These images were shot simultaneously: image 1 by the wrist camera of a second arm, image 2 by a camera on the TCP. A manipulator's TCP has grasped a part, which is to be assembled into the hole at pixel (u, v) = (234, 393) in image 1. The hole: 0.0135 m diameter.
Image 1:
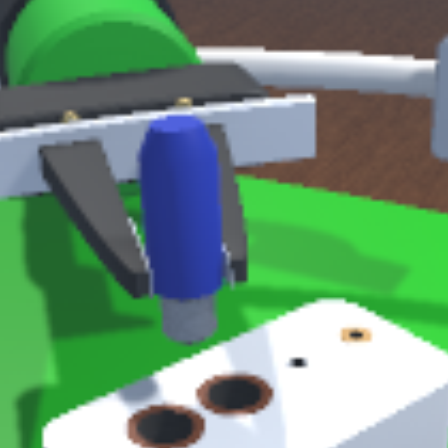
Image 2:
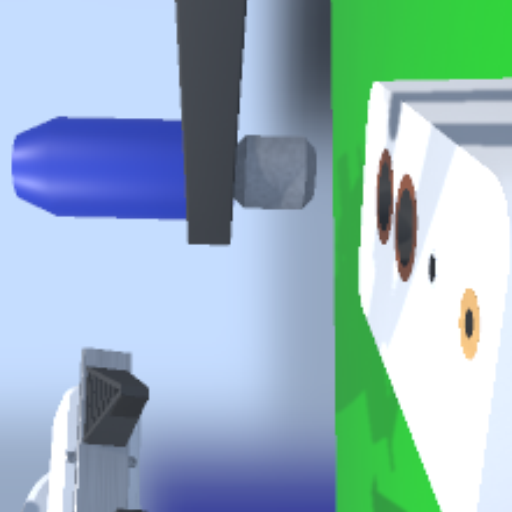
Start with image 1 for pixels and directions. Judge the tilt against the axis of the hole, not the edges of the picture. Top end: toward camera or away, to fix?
toward
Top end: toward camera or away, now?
away
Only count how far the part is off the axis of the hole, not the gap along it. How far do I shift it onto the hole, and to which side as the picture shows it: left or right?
10.2 mm to the right
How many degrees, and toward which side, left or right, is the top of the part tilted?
1.7 degrees, left
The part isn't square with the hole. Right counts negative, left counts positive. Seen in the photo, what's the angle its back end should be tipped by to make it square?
-1.7°
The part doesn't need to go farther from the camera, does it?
No, it doesn't.
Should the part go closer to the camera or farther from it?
Closer
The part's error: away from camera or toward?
Away from the camera.
